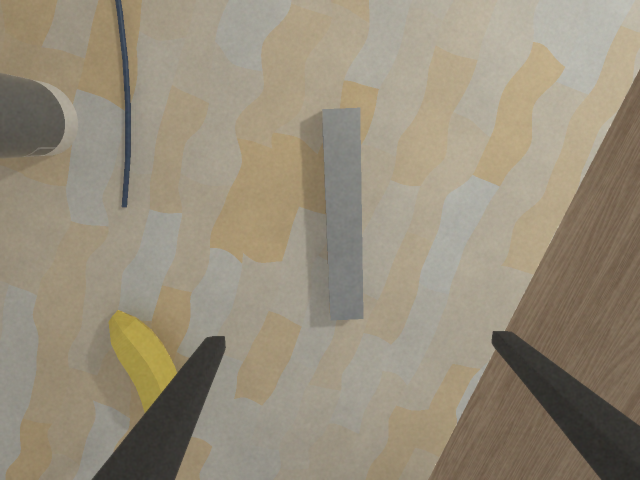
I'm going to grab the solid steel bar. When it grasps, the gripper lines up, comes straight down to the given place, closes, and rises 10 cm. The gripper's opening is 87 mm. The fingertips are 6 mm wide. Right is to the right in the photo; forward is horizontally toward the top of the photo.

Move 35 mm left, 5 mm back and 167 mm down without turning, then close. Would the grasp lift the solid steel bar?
No

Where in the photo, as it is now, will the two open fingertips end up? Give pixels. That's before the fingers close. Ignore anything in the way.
[228, 234] and [344, 233]

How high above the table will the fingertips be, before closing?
5 mm
